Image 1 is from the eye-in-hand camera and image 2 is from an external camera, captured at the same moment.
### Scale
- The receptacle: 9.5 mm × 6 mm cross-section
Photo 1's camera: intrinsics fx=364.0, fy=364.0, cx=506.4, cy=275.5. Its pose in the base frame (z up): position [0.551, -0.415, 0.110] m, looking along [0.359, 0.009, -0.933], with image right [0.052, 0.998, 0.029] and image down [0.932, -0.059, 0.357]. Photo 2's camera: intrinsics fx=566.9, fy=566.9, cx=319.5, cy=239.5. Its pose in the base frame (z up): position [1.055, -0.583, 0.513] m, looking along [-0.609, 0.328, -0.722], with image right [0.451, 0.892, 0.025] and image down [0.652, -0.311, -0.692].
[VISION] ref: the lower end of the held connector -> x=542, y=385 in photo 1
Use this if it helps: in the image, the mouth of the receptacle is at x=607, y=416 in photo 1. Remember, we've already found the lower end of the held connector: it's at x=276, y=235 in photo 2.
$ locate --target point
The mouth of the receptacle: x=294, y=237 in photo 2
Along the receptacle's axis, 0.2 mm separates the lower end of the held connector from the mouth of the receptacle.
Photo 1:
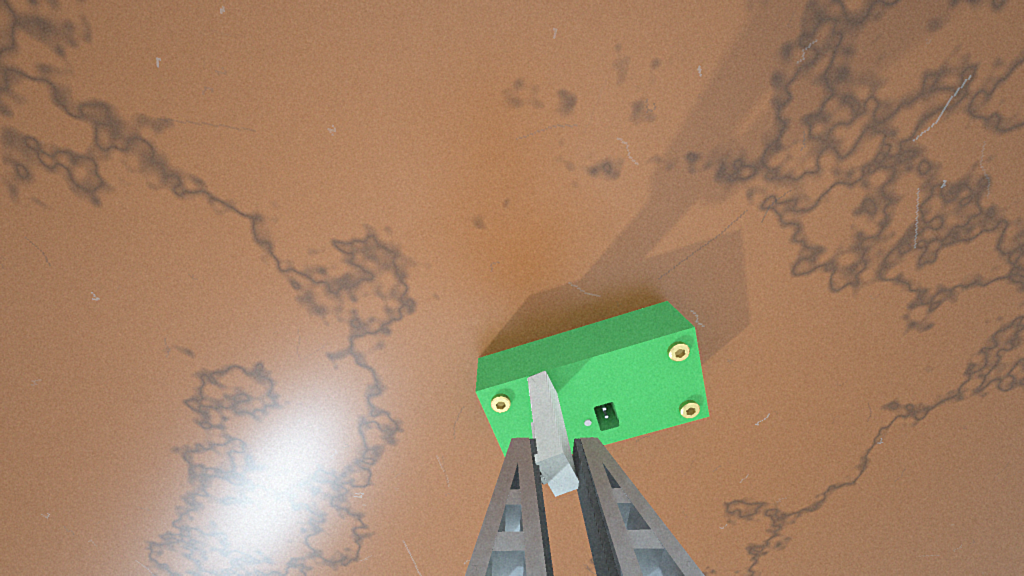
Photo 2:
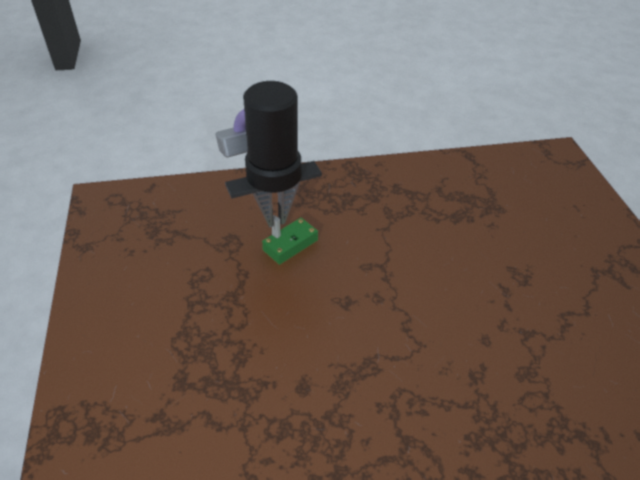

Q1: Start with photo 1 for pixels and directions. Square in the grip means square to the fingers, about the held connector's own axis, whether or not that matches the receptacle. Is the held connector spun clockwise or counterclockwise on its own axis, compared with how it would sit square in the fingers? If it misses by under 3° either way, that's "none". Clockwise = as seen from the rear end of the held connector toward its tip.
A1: Counterclockwise
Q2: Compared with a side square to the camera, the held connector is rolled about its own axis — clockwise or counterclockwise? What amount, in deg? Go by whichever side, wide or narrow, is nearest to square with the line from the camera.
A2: 14° counterclockwise
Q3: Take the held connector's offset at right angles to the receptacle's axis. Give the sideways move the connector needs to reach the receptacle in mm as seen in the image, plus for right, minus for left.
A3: +14.9 mm
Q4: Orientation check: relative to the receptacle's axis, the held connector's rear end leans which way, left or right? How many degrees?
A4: 0°
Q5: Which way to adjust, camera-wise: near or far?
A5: Far.
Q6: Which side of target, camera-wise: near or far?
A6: Near.
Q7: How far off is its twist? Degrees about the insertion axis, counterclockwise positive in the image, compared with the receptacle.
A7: +7
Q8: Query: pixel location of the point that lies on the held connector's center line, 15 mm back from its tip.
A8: x=550, y=426
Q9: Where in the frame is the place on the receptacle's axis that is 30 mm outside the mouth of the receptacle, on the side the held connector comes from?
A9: x=647, y=518
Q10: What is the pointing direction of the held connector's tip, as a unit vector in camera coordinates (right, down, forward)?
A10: [-0.03, -0.36, 0.93]
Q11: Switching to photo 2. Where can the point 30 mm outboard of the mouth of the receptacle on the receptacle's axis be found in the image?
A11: x=294, y=219
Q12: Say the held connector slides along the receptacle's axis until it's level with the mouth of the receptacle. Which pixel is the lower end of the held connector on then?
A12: x=276, y=235
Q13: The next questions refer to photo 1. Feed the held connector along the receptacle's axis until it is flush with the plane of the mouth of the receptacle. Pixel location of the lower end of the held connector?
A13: x=542, y=385
